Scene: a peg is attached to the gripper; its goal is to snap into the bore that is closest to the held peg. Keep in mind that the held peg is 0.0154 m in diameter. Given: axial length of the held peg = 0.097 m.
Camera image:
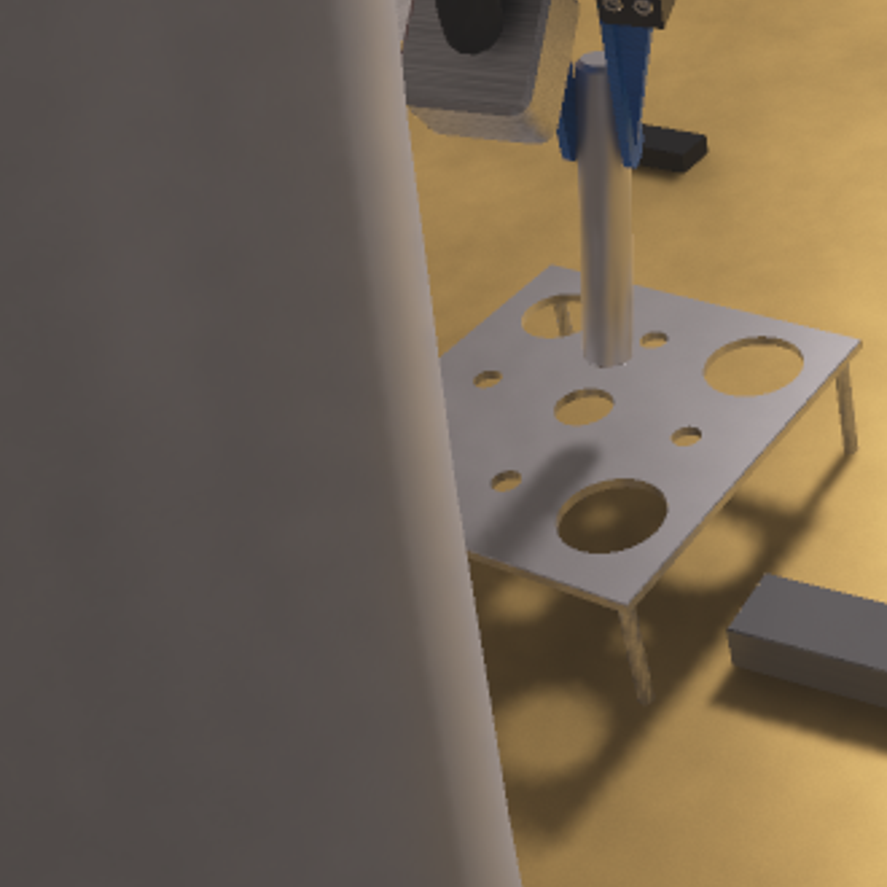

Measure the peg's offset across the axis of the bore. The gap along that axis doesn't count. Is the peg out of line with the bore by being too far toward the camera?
Yes

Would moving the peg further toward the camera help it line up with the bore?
No

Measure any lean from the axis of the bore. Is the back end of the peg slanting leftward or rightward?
It slants rightward.

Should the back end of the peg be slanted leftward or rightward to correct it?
It should be slanted leftward.

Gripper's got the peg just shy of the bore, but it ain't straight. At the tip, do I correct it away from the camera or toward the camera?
Away

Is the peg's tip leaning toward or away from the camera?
It's leaning toward the camera.

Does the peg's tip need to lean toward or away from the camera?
It needs to lean away from the camera.

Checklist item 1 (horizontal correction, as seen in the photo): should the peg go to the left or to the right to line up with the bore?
Left

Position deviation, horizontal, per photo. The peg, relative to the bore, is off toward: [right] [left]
Right

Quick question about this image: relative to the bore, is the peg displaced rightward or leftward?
It's displaced rightward.
